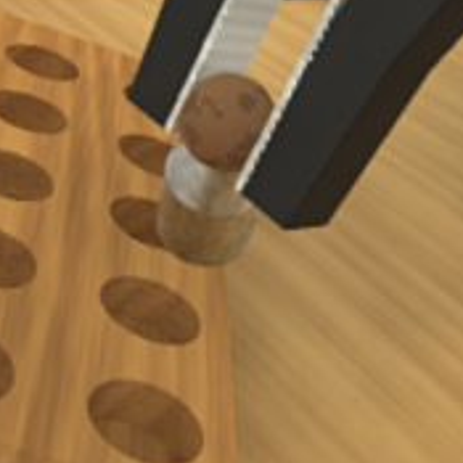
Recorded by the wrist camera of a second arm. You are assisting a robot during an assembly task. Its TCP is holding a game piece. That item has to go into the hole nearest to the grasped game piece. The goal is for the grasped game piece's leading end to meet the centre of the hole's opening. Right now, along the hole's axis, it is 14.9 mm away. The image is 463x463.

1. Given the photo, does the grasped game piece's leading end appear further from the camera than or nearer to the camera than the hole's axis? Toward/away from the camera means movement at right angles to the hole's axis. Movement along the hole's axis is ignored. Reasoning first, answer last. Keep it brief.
Leading end at (204, 227), hole at (151, 309)
Gap along the axis ≈ 14.9 mm
Pushed straight in, it lands at (166, 306)
Its miss has a component of 9.3 px further from the camera
Scale that way ≈ 3.48 px/mm
Offset = 9.3 / 3.48 = 2.7 mm
=> further

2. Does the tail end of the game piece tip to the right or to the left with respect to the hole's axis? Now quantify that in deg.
left, 7°

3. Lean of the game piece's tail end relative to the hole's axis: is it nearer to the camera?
yes
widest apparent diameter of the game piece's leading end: 89 px
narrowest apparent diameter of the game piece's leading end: 74 px
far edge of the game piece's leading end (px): (217, 193)
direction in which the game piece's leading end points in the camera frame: [-0.06, 0.43, 0.90]
